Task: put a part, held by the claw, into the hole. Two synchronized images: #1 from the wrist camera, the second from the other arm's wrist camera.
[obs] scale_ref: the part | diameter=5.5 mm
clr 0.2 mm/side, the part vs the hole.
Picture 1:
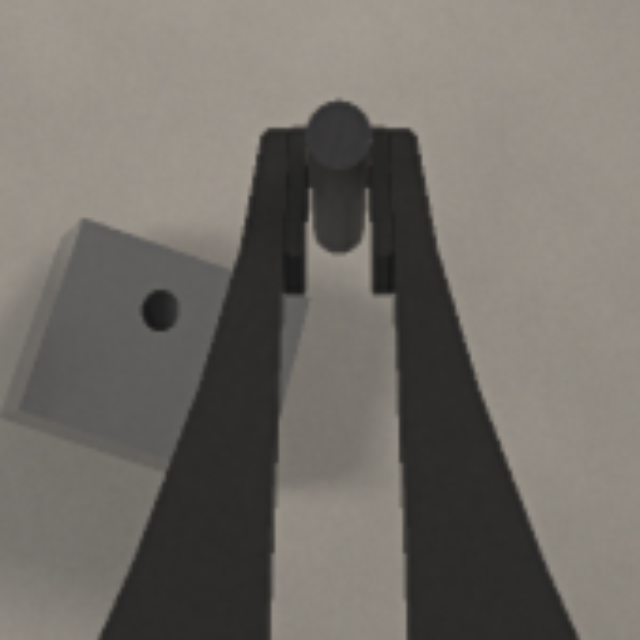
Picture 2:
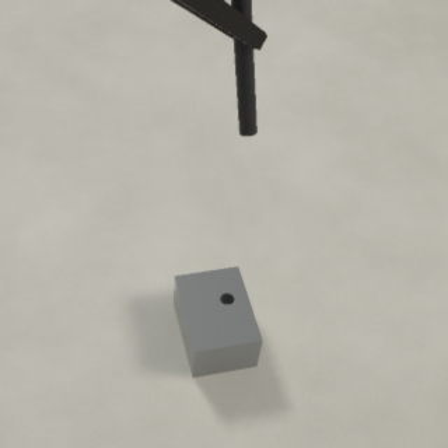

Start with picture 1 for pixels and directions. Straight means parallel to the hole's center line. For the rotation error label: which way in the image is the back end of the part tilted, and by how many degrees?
Left, 18.5°

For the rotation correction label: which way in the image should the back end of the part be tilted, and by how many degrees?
Right, 18.5°
